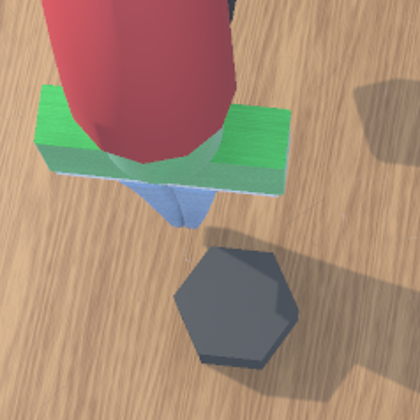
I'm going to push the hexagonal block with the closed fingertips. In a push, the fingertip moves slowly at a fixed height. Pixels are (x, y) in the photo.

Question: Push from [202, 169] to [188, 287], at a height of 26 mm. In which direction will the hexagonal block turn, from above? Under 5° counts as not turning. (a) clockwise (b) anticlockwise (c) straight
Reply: b
